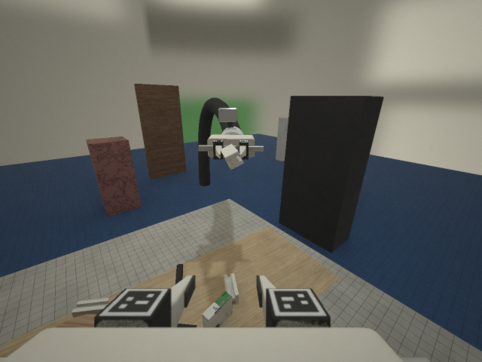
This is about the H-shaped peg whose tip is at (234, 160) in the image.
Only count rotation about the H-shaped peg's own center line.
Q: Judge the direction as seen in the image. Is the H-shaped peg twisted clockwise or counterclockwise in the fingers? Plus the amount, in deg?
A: 25 degrees counterclockwise

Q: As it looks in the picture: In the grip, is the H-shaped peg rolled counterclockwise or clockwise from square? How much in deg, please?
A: 25 degrees counterclockwise

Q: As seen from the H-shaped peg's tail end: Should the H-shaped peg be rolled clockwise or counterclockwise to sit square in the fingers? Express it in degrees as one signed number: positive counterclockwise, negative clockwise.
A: 25

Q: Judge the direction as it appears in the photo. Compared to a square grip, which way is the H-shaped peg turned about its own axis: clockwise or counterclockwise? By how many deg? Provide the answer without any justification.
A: 25 degrees counterclockwise
